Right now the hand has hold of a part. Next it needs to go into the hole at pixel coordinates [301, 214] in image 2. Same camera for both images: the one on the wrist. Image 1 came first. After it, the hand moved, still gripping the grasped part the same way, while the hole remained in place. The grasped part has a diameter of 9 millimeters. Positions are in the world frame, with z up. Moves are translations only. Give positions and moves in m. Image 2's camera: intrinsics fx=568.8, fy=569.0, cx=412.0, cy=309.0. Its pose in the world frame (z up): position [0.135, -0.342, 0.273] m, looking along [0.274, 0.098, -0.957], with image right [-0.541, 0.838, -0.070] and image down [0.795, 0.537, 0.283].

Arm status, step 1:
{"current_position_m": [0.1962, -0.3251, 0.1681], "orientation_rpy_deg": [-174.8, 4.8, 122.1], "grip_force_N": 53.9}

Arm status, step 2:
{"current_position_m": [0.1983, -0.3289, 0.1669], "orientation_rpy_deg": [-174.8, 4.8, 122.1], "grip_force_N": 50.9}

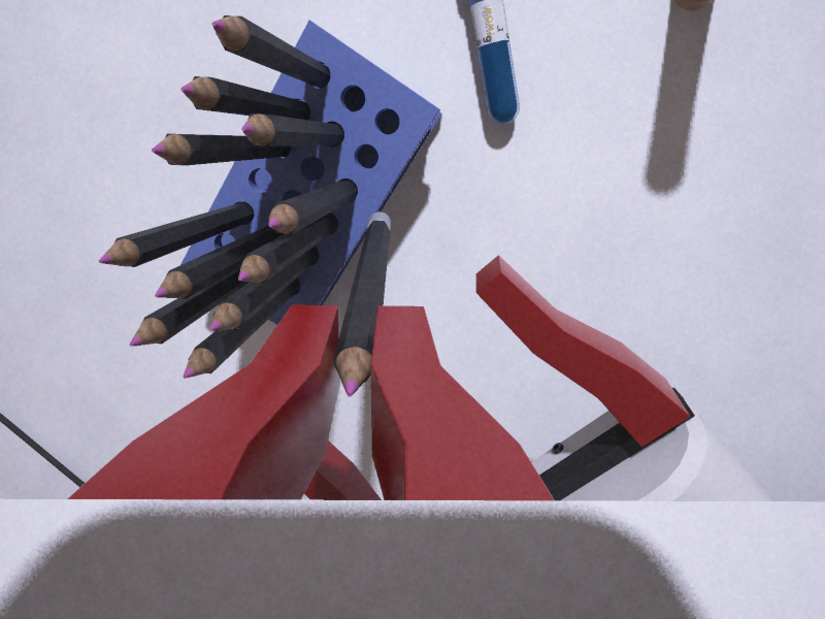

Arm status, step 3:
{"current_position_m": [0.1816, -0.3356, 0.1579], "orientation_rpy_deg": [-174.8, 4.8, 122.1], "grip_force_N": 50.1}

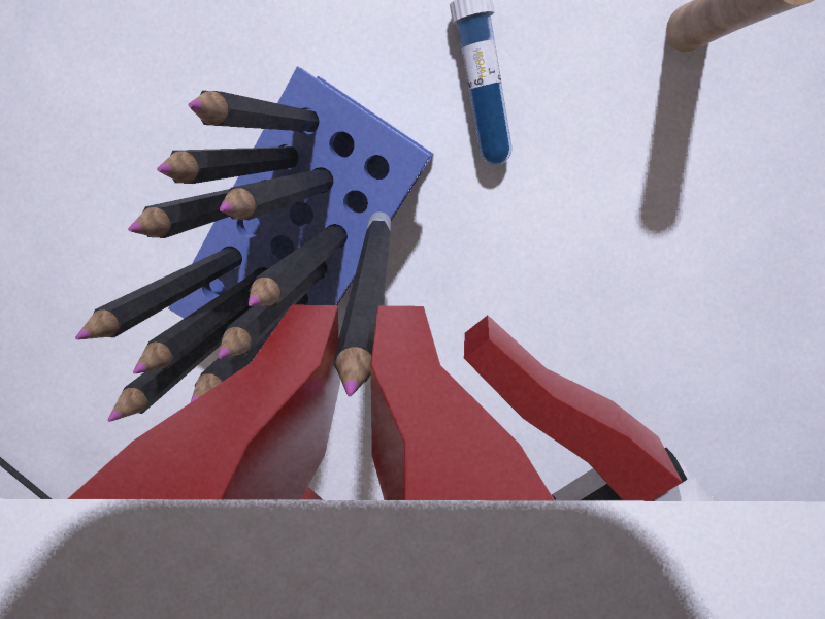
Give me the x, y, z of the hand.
[0.1816, -0.3356, 0.1579]
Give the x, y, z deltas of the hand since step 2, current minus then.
[-0.0167, -0.0067, -0.0090]
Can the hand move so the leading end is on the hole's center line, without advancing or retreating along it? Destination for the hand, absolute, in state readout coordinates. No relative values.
[0.1969, -0.3644, 0.1579]
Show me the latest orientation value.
[-174.8, 4.8, 122.1]
